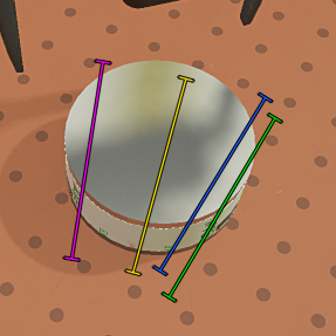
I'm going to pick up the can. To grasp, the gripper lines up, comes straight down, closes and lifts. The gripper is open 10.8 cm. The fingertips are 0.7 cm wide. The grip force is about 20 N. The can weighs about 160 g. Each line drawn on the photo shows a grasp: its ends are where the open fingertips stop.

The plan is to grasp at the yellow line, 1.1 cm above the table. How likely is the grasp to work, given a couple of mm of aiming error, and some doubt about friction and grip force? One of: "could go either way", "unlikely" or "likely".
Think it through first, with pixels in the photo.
Open fingertips: (133, 272) and (186, 78)
Way in: clear.
The fingers overlap it by 2.4 cm from their tips.
Width at the pads: 8.4 cm
Once gripped, the pads press on it head-on.
Weight: about 160 g
Center of mass: (156, 156), 0.4 cm horizontally from the middle of where it's gripped
The pads can hold that.
Answer: likely
